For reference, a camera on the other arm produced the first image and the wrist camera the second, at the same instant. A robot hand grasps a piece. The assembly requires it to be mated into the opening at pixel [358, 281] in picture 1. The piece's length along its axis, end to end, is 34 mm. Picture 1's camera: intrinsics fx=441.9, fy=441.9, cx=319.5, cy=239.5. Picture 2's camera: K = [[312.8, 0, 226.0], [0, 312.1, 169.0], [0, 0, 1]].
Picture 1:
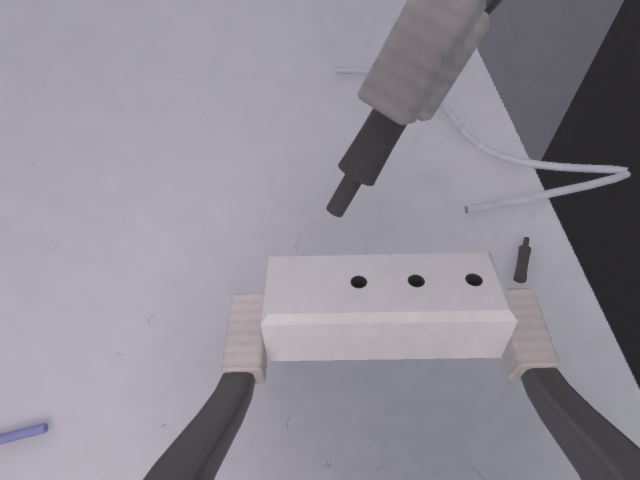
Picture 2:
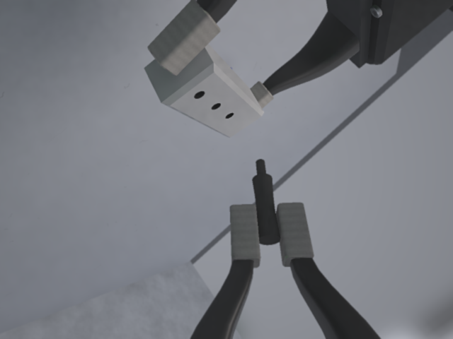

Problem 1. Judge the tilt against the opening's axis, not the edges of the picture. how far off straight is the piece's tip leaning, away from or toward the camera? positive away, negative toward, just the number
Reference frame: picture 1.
-16°
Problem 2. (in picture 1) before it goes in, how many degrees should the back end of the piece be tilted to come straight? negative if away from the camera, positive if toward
+16°
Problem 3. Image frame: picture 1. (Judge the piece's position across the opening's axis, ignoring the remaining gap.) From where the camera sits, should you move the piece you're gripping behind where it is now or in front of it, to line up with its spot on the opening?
Behind
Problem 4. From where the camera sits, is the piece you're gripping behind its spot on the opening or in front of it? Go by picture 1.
In front
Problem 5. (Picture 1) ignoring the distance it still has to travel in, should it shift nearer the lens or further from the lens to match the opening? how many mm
further from the lens, 0.8 mm
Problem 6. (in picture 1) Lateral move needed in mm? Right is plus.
5.4 mm
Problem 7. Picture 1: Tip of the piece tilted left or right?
Left
